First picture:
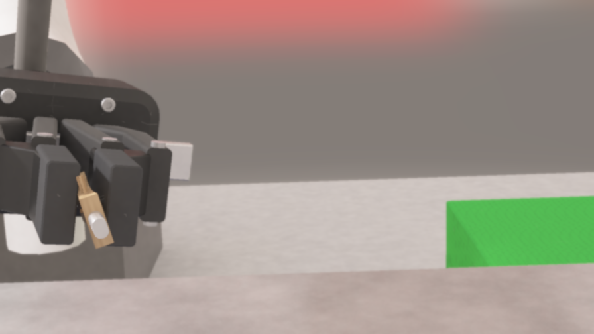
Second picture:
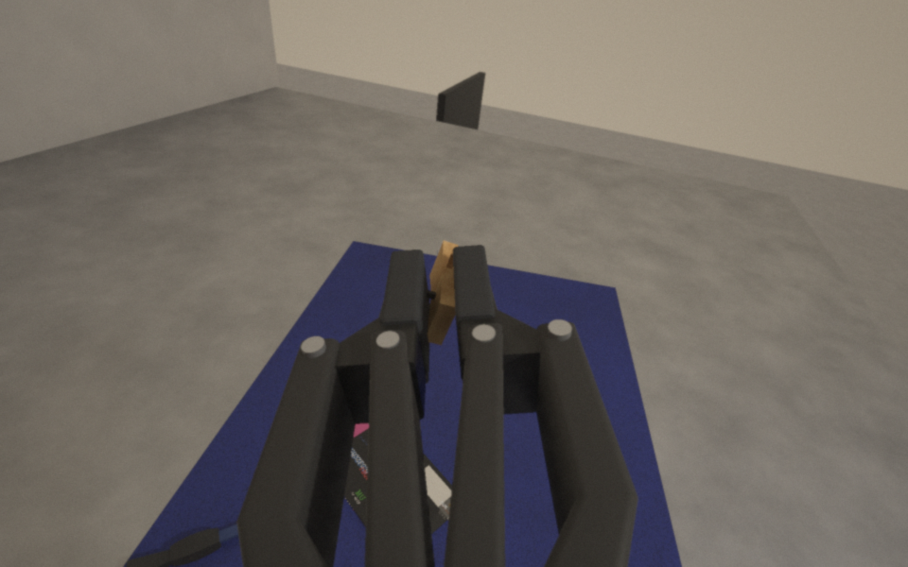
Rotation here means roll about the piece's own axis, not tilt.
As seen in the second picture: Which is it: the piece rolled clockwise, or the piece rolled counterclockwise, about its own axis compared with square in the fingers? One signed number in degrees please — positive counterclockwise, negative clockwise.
-23
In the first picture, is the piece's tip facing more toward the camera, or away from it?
toward
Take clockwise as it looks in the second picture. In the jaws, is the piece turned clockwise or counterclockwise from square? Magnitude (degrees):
clockwise, 23°
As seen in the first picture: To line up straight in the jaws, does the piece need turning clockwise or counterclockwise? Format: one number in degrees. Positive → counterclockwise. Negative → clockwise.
-23
